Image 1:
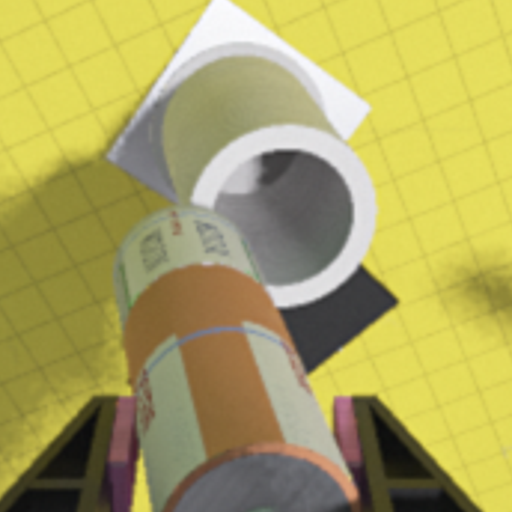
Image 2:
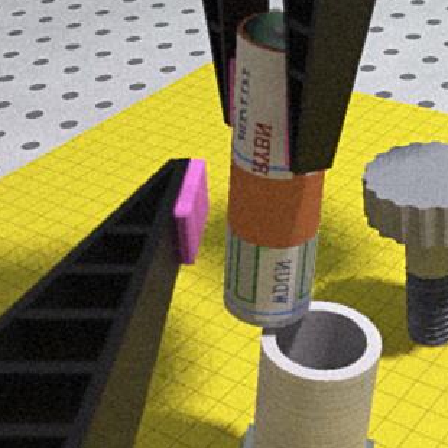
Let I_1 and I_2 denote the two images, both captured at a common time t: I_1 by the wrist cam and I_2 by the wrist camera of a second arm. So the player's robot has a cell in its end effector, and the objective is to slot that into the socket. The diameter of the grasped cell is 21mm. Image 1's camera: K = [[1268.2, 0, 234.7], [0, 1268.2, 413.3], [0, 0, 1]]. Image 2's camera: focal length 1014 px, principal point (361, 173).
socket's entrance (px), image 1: (283, 219)
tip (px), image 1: (183, 271)
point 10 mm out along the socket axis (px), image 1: (295, 242)
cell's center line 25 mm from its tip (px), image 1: (204, 343)
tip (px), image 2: (266, 300)
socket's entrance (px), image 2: (321, 338)
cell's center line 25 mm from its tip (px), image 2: (274, 213)
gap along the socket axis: 2.5 mm
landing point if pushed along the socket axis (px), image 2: (266, 308)
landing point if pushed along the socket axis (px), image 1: (181, 265)
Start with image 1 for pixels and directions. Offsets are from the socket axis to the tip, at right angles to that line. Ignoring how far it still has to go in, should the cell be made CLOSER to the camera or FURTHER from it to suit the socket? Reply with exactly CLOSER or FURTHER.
CLOSER
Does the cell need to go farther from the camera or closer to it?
Closer to the camera, by 1.0 mm.
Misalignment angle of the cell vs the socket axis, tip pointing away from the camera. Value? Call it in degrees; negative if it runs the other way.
0
